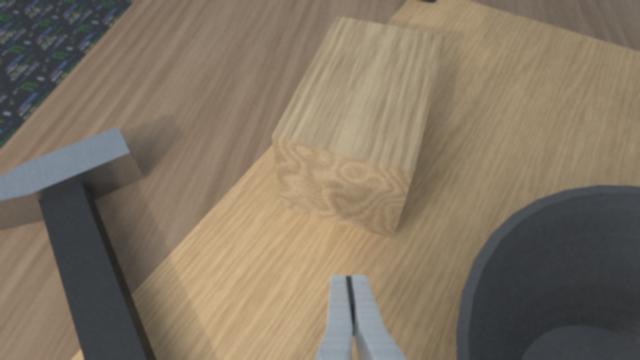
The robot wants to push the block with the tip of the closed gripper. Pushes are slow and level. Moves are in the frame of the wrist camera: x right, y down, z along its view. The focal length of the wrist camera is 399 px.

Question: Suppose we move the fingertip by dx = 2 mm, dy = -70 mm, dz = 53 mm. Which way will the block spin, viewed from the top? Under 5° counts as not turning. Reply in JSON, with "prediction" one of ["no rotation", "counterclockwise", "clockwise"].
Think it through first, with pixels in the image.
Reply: The push goes from (347, 289) to (345, 106).
In the image, it goes mostly up.
The center of mass is at (363, 121). Projected to the push's height, it's at (367, 92).
The push's line passes left of the center of mass.
Pushing up, left of the center of mass, turns it clockwise.
Answer: {"prediction": "clockwise"}
